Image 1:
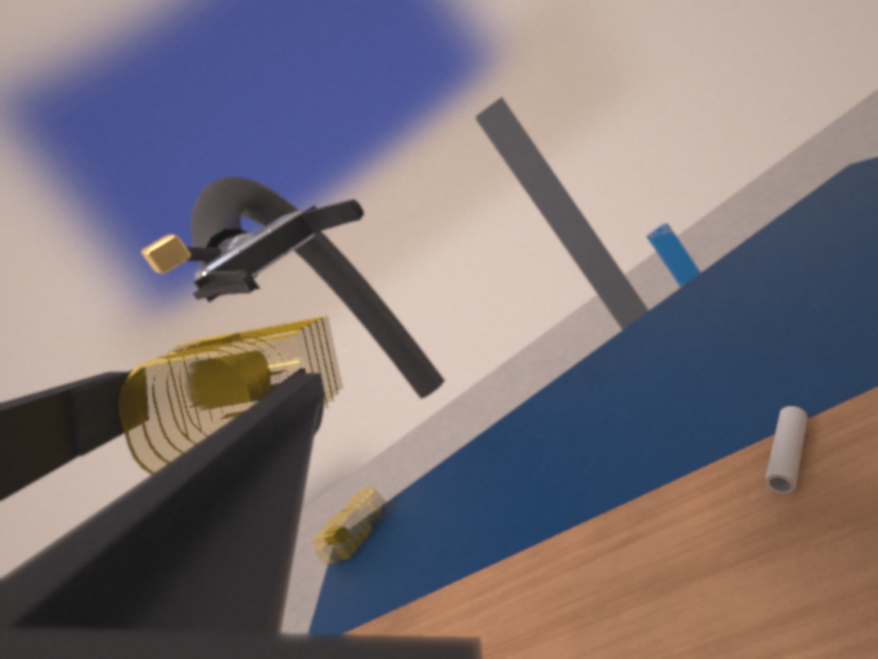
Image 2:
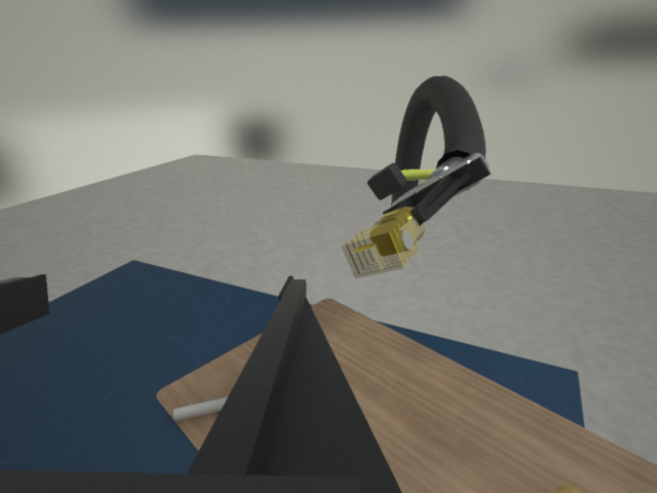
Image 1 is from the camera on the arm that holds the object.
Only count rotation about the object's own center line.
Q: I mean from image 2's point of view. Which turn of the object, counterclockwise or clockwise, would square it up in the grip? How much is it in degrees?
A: 11° counterclockwise
